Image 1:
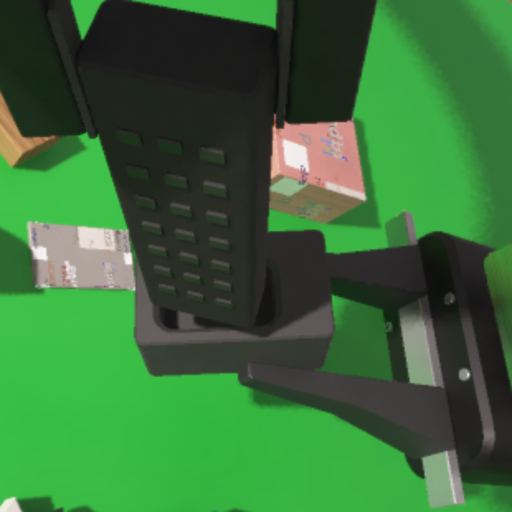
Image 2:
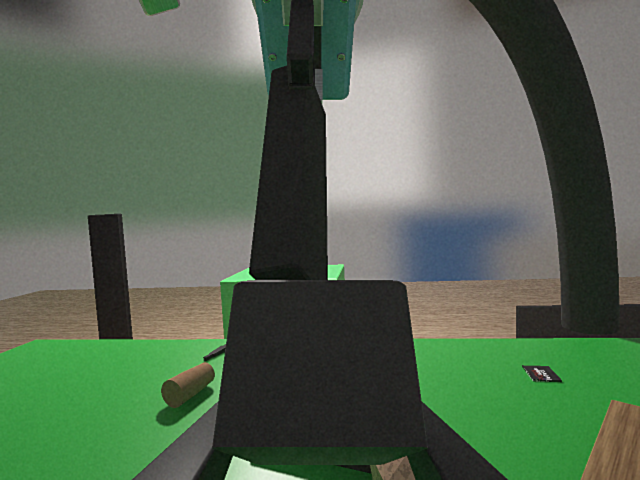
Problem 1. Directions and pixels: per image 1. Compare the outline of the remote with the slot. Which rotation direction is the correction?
Counterclockwise
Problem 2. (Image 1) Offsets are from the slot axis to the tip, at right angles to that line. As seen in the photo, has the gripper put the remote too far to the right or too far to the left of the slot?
It has put it too far to the left.
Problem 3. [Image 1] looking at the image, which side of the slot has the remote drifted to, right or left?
left
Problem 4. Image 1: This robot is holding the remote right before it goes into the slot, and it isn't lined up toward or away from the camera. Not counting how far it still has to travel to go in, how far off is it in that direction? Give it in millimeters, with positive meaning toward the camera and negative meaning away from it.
+6.7 mm
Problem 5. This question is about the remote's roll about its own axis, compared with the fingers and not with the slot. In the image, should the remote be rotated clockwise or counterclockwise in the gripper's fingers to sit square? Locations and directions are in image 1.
counterclockwise
